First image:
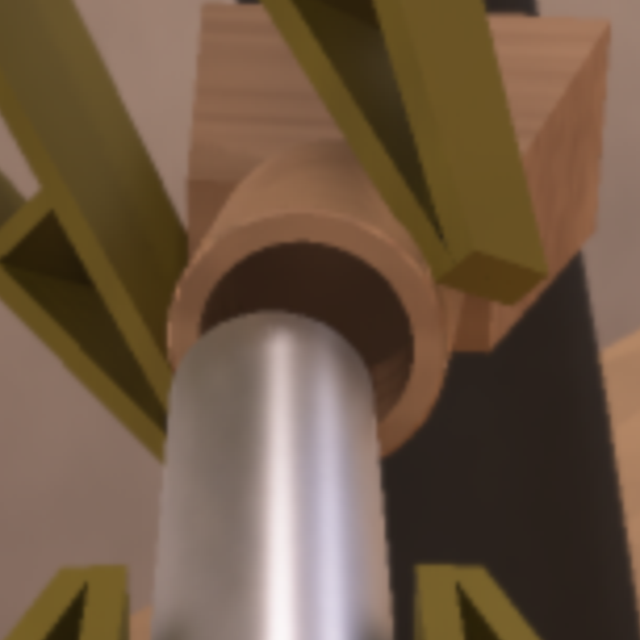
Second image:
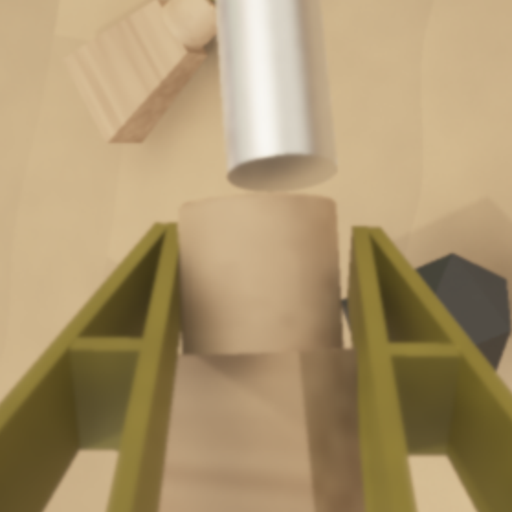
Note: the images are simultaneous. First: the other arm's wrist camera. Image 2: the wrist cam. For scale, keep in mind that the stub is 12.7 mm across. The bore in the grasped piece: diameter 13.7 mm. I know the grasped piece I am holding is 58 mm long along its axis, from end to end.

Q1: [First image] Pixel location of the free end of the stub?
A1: (271, 404)
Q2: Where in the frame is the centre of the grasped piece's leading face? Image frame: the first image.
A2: (305, 346)
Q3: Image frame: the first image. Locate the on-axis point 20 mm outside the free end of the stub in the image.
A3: (271, 271)
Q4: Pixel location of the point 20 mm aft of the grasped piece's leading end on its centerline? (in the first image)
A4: (345, 250)
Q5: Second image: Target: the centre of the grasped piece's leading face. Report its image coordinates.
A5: (257, 204)
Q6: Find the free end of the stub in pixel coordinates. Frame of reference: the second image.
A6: (282, 173)
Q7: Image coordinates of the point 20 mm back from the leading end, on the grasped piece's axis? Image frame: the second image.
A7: (264, 384)
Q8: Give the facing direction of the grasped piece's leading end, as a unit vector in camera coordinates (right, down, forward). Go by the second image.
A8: [-0.04, -0.99, 0.13]
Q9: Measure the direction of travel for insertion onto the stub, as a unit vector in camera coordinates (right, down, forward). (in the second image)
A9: [-0.08, -0.95, 0.31]
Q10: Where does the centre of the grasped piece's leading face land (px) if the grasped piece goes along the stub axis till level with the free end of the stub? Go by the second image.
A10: (255, 175)
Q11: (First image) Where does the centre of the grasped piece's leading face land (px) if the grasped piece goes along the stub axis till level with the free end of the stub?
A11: (306, 371)
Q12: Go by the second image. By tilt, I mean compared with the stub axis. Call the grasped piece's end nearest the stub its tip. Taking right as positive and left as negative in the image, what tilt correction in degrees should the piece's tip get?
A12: -2.1°
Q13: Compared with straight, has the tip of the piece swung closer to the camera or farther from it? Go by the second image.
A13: closer
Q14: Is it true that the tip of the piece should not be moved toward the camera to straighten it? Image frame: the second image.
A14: Yes
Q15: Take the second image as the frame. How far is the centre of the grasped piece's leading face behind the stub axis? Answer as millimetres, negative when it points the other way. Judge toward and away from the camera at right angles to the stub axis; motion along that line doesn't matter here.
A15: -0.2
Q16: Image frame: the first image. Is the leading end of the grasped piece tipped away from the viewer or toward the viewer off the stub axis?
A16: toward
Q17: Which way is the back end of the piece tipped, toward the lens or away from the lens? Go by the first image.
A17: Away from the lens
